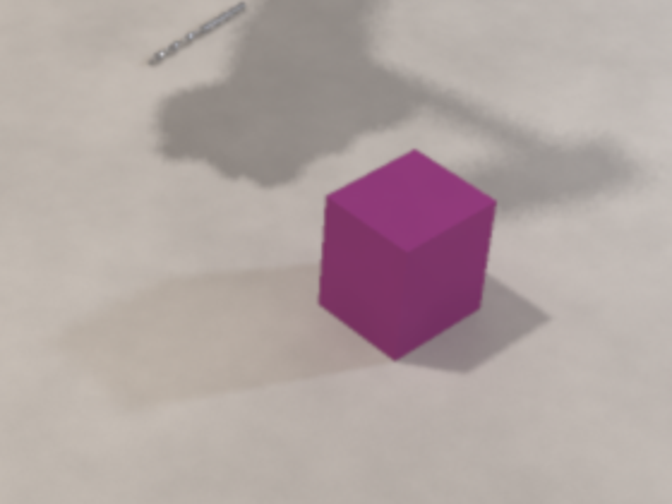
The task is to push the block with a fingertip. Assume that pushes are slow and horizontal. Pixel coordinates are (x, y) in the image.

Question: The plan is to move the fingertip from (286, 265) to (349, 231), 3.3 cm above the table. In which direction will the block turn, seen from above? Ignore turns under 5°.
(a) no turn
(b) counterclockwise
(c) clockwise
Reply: c
